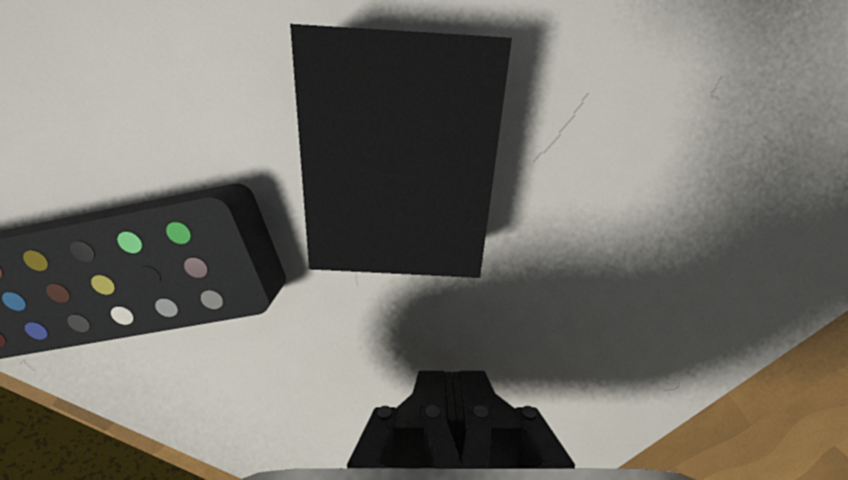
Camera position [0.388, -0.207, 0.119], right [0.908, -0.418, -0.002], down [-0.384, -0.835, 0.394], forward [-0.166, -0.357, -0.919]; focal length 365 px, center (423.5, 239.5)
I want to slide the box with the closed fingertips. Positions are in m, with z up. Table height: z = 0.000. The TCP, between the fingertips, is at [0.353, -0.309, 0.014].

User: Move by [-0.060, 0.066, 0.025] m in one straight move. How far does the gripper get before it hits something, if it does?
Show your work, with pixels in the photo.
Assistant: Path of the gripper's tip: [451, 391] to [169, 366]
Height above the table: 0.014 m to 0.039 m
Nothing is in the way.
Answer: All the way
